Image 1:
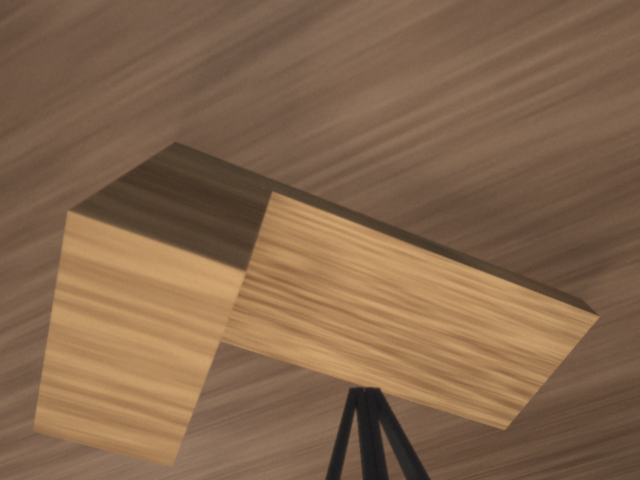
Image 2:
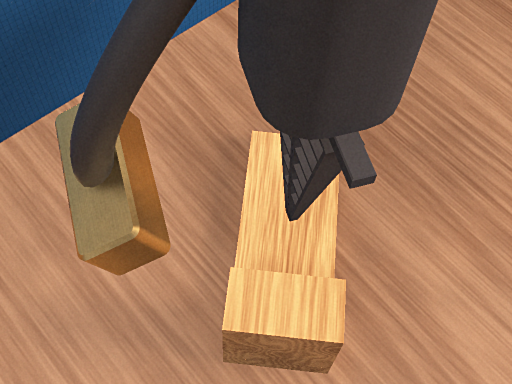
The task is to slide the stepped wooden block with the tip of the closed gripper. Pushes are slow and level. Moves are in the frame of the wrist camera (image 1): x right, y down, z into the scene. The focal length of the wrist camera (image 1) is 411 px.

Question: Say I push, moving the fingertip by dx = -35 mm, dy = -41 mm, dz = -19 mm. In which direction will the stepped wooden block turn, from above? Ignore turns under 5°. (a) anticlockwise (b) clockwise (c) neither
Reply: a

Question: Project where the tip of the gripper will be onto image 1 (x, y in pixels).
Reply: (180, 207)

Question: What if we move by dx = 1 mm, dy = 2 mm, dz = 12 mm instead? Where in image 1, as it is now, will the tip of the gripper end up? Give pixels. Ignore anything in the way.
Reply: (361, 385)

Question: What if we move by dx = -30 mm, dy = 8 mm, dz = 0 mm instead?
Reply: (230, 428)

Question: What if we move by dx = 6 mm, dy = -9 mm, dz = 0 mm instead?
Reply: (392, 354)
